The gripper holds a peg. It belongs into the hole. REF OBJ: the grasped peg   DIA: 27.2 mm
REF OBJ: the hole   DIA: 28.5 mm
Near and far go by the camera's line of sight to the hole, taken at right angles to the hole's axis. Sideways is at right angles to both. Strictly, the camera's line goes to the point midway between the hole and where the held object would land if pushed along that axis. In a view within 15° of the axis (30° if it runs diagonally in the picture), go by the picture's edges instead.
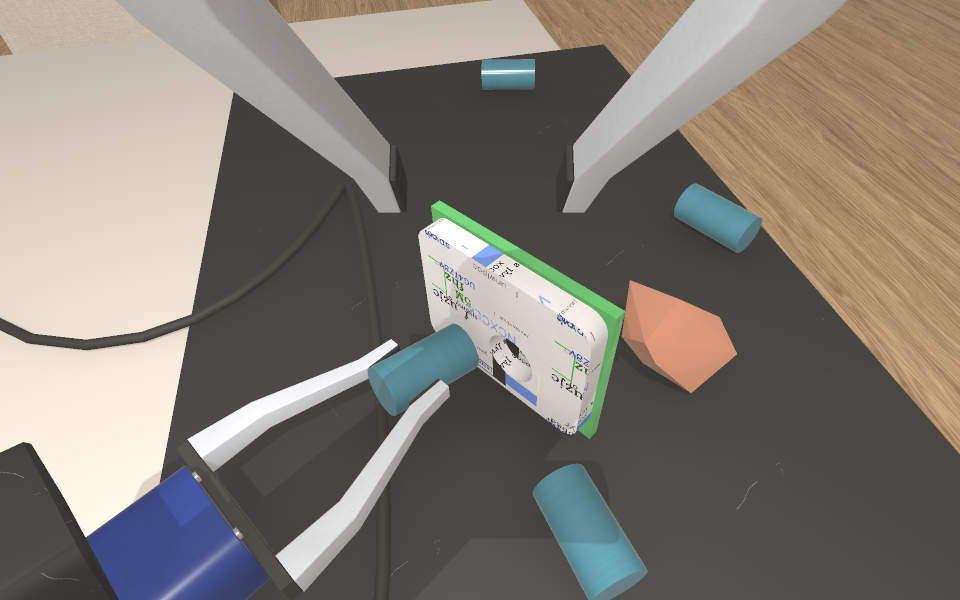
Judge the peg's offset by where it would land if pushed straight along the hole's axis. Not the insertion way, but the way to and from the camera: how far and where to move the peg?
26.5 mm closer to the camera
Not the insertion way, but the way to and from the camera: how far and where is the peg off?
26.5 mm too far from the camera
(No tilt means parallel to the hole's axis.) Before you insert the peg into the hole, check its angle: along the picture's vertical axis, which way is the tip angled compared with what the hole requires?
Down
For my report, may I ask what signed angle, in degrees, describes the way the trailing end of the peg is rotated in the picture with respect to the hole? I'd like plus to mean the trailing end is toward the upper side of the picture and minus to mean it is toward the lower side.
+9°
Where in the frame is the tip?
[463, 346]
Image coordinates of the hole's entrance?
[510, 358]
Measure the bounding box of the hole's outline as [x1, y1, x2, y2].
[489, 335, 532, 381]
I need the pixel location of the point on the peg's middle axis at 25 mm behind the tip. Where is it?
[424, 367]
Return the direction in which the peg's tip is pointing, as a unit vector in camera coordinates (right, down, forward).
[0.78, -0.41, 0.47]
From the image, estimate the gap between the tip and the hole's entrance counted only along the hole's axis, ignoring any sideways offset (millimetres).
3.5
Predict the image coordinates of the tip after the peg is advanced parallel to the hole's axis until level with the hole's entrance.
[467, 342]
